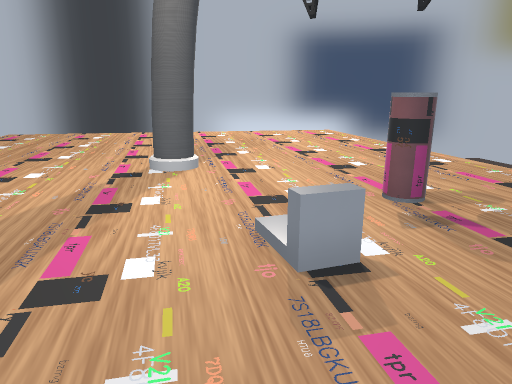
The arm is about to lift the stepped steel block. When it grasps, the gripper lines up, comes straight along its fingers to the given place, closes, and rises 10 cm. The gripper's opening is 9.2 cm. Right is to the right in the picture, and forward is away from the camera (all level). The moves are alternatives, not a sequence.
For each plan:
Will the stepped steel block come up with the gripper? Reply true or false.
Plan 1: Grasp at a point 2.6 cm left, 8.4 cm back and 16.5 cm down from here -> false
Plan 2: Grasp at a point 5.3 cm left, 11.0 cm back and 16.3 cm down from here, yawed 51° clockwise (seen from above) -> true
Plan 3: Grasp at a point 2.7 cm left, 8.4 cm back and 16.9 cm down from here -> false
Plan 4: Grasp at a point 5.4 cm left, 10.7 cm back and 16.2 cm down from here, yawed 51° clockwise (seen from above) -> true
